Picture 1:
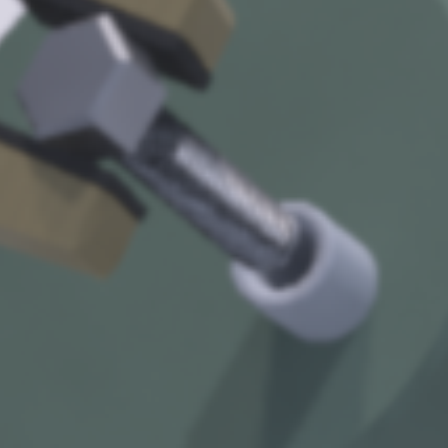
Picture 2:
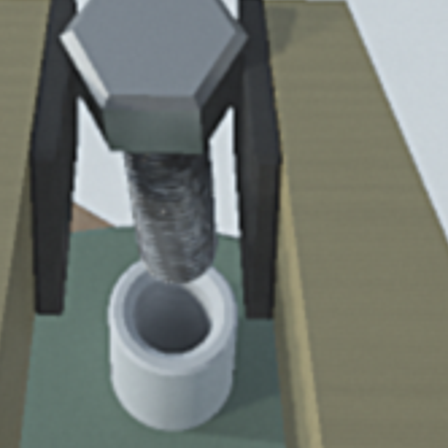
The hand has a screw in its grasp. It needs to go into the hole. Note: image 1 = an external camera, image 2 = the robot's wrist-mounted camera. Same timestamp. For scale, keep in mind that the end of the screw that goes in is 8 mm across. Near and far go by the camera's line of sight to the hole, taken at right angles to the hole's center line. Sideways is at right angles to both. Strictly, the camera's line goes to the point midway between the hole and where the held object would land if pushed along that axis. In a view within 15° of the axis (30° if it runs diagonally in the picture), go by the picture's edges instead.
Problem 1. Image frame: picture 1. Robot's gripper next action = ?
Swing the screw's tail end 2.0° toward the bottom of the picture and 7.6° to the near side, pivoting on its tip. Move the screw 2.6 mm to the far side. Then push it straight in.
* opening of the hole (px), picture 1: (280, 254)
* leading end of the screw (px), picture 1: (267, 242)
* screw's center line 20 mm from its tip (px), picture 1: (173, 162)
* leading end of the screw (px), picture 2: (178, 246)
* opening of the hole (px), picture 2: (173, 310)
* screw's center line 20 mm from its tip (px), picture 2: (167, 153)
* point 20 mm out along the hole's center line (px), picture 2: (176, 202)
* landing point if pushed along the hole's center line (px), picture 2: (177, 285)
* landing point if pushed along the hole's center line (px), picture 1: (297, 264)
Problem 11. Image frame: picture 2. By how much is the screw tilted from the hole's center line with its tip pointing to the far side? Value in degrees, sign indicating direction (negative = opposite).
7.1
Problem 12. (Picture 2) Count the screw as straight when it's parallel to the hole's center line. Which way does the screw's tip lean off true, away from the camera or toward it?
Away
